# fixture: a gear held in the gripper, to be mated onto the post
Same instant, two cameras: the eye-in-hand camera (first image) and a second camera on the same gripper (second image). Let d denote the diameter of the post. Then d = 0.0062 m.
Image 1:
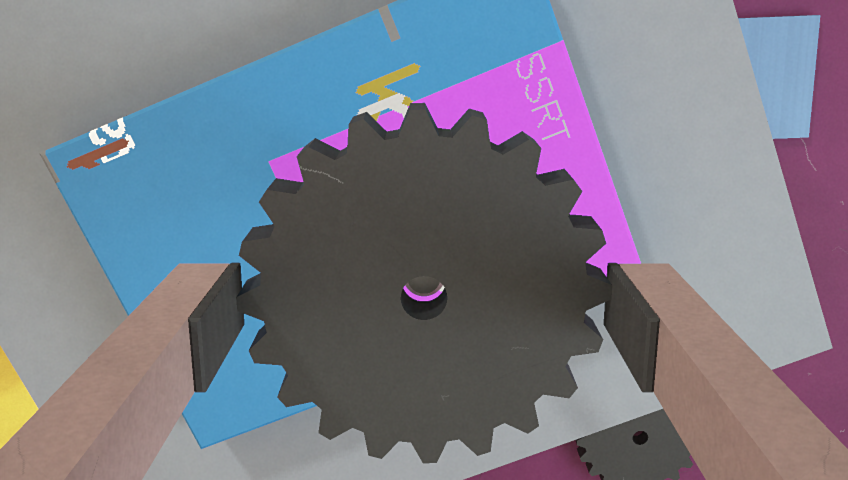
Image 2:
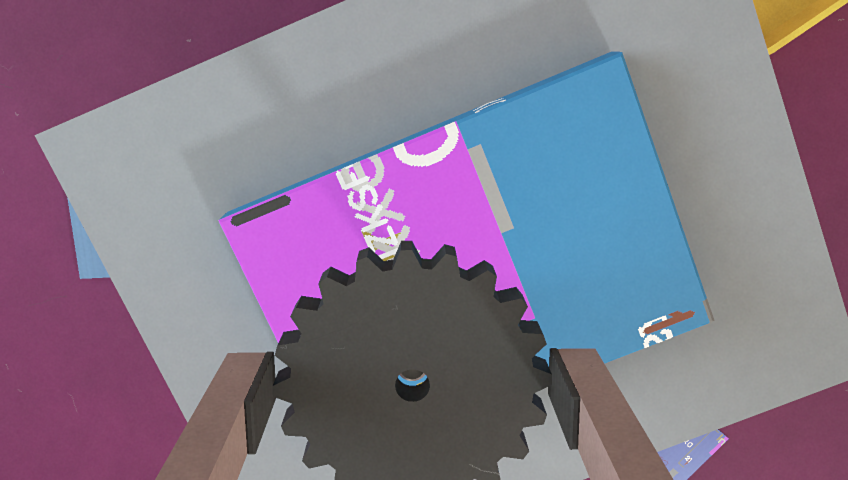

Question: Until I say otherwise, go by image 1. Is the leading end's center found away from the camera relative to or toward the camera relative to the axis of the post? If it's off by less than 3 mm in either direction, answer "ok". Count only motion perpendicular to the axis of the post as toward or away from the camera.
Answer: ok
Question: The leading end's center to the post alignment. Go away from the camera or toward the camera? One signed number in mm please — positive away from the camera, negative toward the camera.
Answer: 0.0
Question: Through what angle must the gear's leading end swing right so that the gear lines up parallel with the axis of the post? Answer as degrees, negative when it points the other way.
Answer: 0.1
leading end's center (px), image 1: [423, 280]
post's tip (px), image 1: [424, 278]
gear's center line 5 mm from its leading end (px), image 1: [423, 292]
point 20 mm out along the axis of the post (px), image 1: [424, 331]
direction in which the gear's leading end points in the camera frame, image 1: [0.00, -0.29, 0.96]
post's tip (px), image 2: [412, 367]
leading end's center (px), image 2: [412, 370]
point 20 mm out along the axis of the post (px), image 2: [412, 414]
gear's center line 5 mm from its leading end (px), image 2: [412, 380]
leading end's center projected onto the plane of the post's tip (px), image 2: [412, 367]
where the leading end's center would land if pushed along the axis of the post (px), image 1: [423, 278]
